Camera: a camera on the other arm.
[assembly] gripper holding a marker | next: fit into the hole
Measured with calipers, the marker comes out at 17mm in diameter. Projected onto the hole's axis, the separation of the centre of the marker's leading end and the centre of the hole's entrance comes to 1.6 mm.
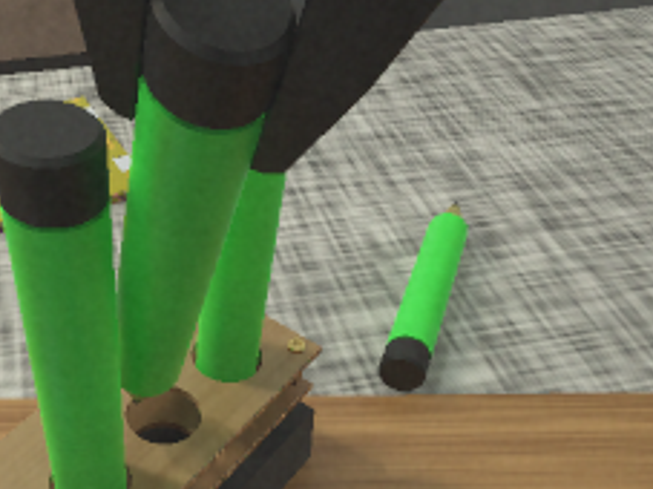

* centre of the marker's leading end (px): (136, 400)
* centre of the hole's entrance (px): (163, 413)
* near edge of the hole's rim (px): (164, 444)
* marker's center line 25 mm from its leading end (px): (146, 358)
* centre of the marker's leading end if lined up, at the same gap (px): (163, 409)
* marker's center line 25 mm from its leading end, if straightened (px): (134, 330)
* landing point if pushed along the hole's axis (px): (136, 404)
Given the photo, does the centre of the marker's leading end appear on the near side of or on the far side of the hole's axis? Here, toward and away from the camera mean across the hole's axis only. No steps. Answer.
far side
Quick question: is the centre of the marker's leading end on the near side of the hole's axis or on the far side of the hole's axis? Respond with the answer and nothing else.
far side
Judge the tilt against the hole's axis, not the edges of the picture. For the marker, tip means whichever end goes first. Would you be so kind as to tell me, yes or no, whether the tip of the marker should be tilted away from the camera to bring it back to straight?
No
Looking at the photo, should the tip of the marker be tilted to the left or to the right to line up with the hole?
To the right.
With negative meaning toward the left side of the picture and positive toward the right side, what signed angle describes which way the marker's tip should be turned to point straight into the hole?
+6°
